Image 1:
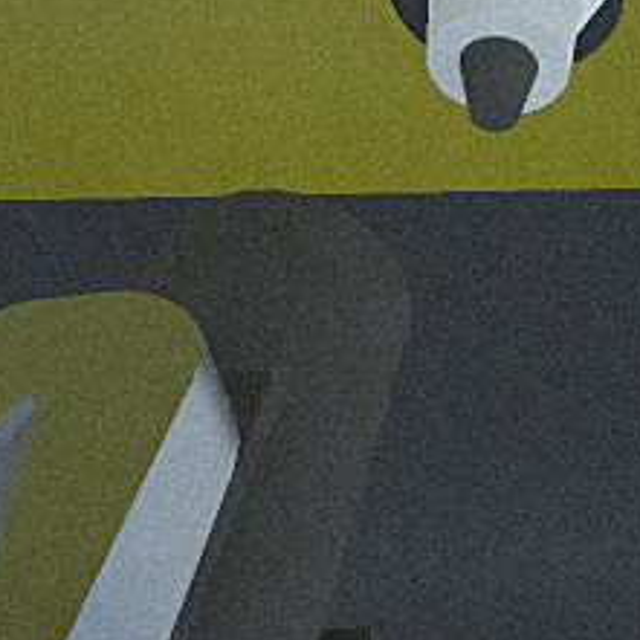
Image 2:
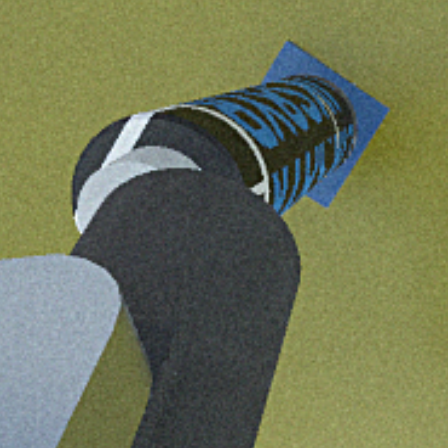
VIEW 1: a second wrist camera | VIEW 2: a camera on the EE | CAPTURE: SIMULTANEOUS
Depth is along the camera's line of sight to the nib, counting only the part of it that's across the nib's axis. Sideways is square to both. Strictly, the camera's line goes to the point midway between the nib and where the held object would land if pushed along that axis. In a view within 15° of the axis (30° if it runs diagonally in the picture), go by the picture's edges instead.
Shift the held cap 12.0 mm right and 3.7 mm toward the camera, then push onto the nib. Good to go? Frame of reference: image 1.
Not yet. Swing the held cap's rear end 6° right and 21° away from the camera, pivoting on its leading end. Then make that move, and guide it straight on.
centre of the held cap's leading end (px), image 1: (286, 296)
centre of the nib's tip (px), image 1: (493, 115)
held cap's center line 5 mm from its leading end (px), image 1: (266, 340)
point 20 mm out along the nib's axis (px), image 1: (470, 347)
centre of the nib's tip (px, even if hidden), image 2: (112, 225)
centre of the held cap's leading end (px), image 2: (197, 257)
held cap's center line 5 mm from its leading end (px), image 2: (181, 295)
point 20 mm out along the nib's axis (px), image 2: (13, 275)
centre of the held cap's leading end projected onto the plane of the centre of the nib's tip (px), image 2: (245, 221)
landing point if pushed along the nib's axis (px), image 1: (323, 120)
